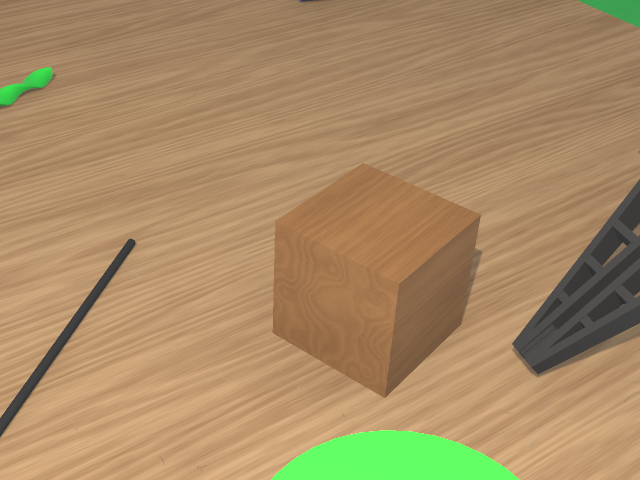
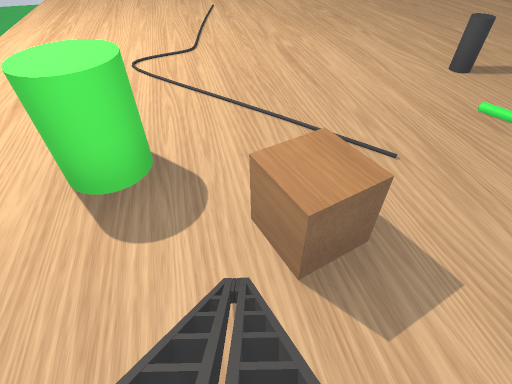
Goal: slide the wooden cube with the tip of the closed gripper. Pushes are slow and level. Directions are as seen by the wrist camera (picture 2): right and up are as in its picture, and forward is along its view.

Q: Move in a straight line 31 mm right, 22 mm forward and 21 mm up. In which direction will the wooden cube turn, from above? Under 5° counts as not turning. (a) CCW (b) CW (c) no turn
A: c
